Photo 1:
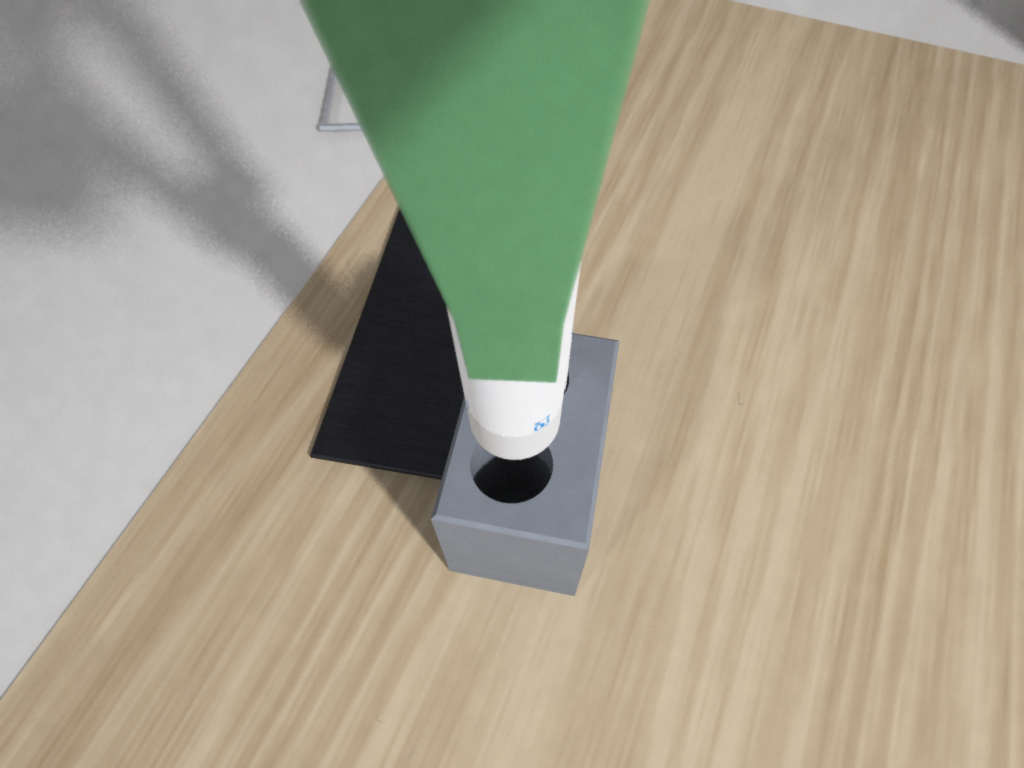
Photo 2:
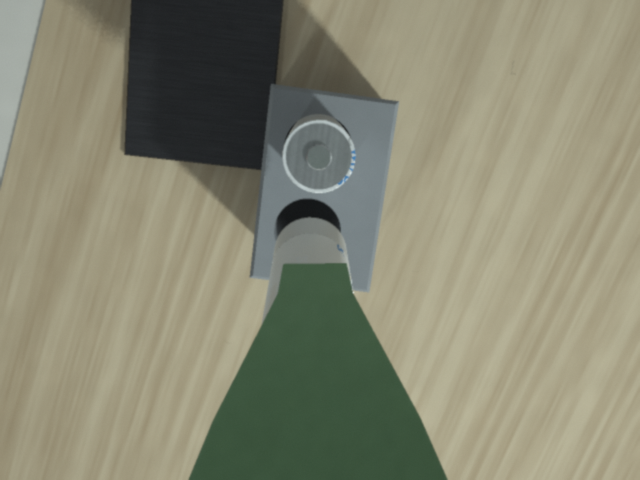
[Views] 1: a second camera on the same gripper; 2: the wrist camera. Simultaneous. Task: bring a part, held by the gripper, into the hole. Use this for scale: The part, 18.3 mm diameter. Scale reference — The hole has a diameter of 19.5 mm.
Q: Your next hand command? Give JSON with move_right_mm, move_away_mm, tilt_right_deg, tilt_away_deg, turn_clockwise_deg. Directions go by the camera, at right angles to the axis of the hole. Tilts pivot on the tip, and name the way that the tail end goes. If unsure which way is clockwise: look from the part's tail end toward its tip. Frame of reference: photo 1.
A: {"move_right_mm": -1.0, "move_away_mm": 0.1, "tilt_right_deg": 0, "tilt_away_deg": 5, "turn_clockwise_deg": 0}
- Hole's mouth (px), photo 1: (511,463)
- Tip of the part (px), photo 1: (514,417)
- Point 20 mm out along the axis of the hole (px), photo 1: (510,425)
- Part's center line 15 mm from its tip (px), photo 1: (513,386)
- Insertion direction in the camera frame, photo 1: [0.01, 0.50, 0.87]
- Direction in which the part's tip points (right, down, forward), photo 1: [0.02, 0.42, 0.91]
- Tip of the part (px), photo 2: (310,251)
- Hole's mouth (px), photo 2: (307,231)
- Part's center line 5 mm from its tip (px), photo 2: (310,258)
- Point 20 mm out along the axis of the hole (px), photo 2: (306,247)
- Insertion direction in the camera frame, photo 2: [-0.01, -0.23, 0.97]
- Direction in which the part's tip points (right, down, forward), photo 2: [-0.01, -0.31, 0.95]
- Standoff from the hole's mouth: 24.0 mm
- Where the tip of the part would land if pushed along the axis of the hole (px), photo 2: (310,231)
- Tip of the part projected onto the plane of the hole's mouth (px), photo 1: (515,464)
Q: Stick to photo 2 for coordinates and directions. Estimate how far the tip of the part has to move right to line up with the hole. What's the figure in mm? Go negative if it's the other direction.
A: -1.0
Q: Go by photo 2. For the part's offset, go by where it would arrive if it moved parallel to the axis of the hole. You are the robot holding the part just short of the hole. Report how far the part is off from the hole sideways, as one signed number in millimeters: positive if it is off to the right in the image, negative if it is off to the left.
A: +1.0 mm
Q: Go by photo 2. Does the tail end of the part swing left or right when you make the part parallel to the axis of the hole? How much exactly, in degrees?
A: 0°
